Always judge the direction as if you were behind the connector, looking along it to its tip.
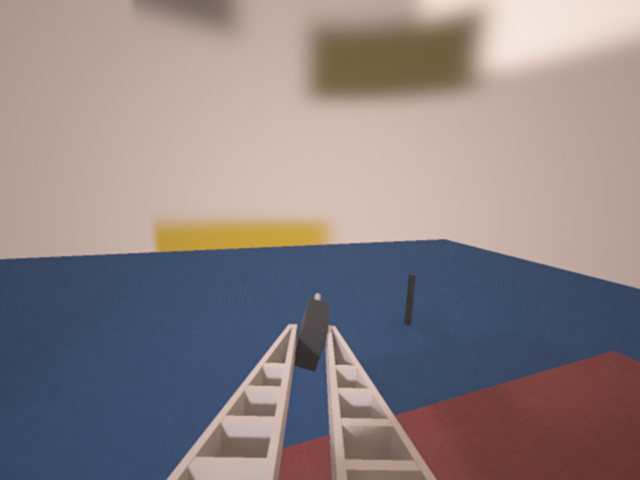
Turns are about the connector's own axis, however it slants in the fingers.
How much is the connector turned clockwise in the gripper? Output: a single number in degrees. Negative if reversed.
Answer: 14

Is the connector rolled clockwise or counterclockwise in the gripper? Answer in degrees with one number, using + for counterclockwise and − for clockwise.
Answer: -14

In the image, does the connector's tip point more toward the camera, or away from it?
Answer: away
